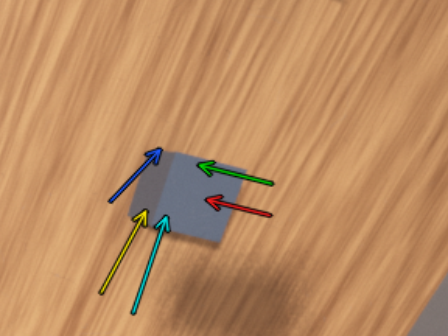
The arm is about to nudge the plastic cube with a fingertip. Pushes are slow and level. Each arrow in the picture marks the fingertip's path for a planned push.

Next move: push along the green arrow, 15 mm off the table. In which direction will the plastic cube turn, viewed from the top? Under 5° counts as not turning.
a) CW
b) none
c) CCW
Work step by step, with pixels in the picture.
The push goes from (271, 183) to (199, 165).
In the picture, it goes mostly left.
The center of mass is at (182, 194).
The push's line passes above the center of mass.
Pushing left, above the center of mass, turns it counterclockwise.
Answer: c
